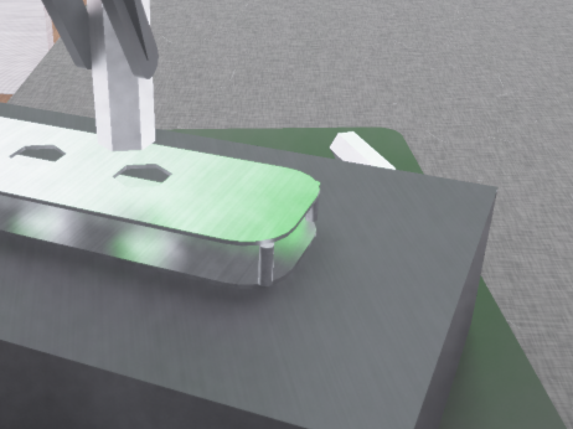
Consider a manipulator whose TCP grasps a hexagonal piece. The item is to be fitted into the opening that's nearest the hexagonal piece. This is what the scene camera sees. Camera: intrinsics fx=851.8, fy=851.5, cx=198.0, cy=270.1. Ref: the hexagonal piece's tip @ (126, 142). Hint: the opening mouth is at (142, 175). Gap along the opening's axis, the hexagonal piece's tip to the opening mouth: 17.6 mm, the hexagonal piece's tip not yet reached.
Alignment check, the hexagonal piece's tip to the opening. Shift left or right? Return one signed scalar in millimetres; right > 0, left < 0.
5.4
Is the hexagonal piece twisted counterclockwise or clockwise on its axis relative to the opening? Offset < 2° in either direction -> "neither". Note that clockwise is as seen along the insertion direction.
neither
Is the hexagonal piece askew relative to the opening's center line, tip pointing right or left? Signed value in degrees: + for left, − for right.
0
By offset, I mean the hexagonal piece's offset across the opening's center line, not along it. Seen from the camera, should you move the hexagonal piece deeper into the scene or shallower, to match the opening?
Deeper
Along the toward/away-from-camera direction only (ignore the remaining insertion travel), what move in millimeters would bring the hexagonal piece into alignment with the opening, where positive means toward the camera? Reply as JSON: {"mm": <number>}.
{"mm": -8.3}
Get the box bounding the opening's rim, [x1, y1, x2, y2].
[113, 163, 171, 187]
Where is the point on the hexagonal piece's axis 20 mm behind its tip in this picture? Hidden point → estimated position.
(123, 89)
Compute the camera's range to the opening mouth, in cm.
33.6 cm
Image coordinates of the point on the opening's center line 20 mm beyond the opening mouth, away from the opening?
(140, 127)
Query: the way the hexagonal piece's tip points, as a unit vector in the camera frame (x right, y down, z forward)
[0.02, 0.88, 0.48]
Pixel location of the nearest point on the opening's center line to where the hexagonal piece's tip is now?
(140, 132)
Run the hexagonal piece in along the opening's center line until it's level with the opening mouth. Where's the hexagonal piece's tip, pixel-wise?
(128, 185)
